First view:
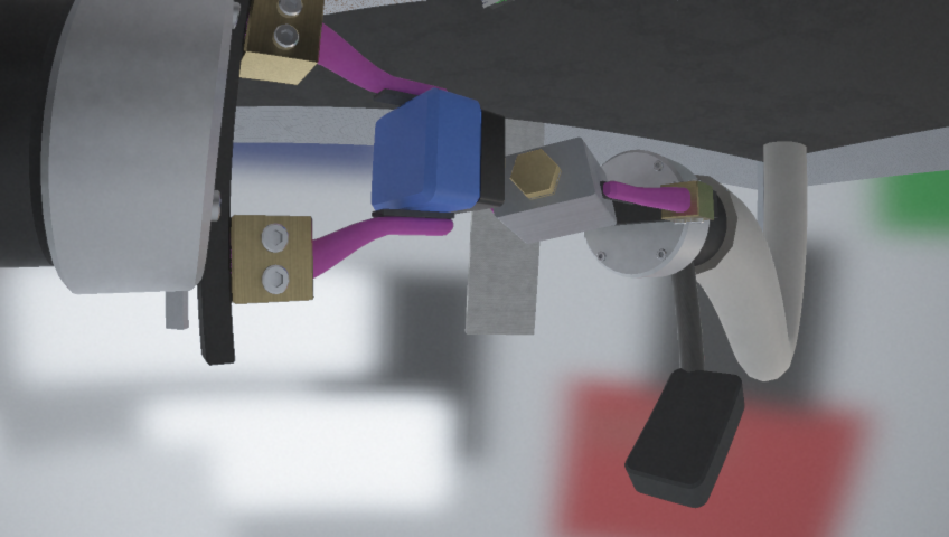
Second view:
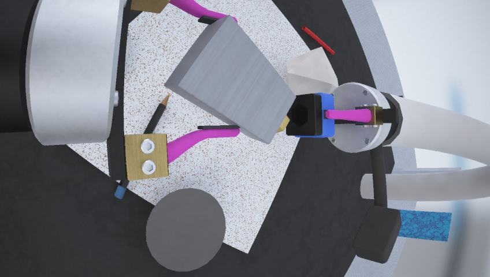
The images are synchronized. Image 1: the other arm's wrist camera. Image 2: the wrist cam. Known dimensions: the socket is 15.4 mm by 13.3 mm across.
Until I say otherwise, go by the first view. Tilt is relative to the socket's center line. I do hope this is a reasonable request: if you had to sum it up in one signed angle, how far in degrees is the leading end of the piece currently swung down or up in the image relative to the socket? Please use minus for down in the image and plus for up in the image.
+10°

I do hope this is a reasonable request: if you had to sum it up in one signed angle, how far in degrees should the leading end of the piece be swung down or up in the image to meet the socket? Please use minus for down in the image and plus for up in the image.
-10°

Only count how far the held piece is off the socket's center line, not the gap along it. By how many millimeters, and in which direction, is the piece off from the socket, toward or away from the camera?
4.8 mm toward the camera

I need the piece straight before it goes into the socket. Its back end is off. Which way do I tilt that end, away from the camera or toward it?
Toward the camera.

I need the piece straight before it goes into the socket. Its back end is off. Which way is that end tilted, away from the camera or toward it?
Away from the camera.

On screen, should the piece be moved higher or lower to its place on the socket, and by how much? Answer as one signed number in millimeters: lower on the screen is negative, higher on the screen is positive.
-2.8 mm

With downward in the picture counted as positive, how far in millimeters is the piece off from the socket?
-2.8 mm
